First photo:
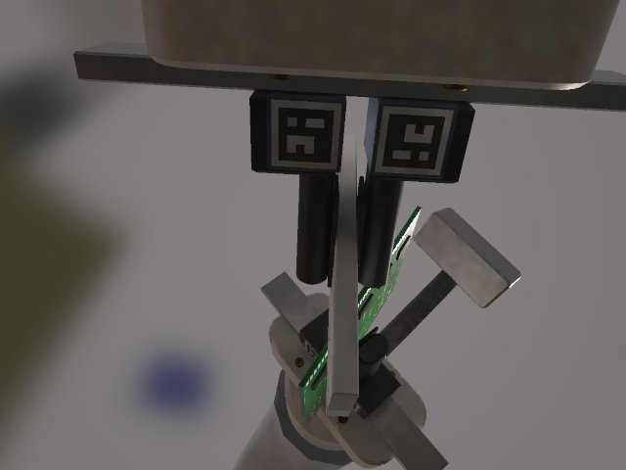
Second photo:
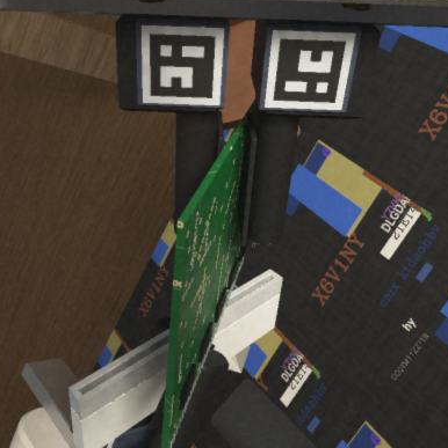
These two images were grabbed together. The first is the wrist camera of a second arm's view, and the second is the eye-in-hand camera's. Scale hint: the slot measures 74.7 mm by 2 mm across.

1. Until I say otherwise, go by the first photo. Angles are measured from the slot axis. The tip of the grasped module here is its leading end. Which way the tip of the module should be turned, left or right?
It should be turned to the right.
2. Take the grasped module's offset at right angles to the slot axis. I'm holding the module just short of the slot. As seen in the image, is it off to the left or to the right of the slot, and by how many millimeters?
To the right, 8.8 mm
